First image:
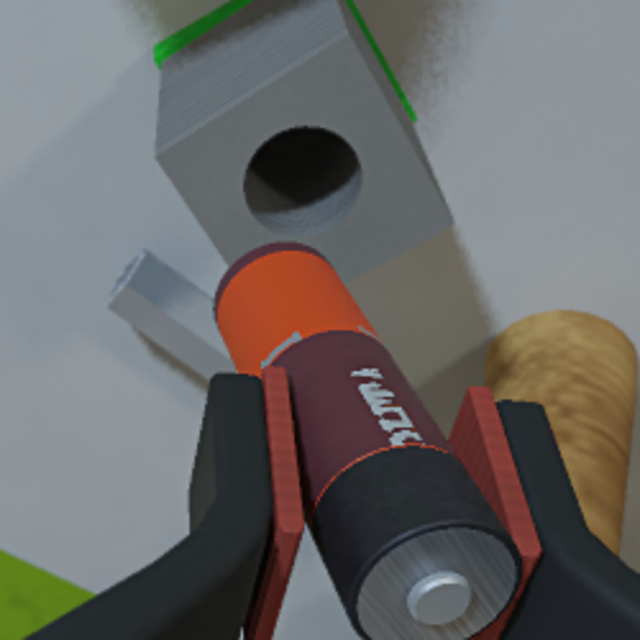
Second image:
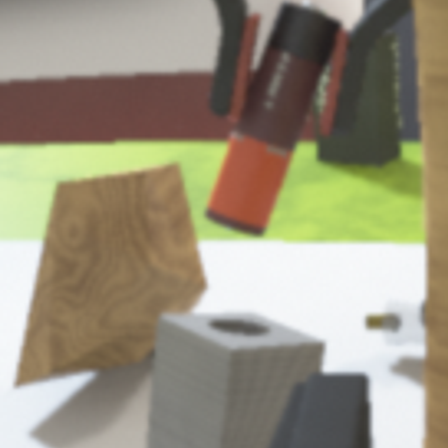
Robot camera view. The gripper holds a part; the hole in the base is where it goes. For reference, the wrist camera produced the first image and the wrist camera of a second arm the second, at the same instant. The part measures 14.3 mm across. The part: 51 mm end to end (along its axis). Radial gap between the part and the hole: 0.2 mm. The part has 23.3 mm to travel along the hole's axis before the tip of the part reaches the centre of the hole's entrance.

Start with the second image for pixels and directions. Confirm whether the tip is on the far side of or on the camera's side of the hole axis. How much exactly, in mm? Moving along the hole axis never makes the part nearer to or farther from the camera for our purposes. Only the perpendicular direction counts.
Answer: 4.6 mm to the camera's side
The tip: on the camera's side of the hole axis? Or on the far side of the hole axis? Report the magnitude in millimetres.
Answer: 4.6 mm to the camera's side
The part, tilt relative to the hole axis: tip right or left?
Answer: left
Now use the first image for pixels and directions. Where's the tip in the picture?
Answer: [274, 298]
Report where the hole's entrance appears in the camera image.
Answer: [302, 183]
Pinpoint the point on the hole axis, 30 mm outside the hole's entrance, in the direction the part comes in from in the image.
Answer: [322, 290]
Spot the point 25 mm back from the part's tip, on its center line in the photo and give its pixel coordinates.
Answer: [341, 420]
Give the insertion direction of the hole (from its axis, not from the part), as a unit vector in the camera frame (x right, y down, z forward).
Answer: [0.10, -0.58, 0.81]
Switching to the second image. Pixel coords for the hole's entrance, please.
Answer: [239, 327]
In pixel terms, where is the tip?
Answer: [233, 226]
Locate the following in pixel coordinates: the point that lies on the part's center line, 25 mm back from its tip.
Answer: [272, 119]
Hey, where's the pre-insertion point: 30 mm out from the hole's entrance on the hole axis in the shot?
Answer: [256, 196]
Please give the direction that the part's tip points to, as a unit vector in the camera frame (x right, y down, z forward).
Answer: [-0.36, 0.91, 0.20]
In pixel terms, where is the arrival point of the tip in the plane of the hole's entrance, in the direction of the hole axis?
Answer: [221, 329]
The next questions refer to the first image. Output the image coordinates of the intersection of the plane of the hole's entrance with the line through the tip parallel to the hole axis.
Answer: [264, 215]
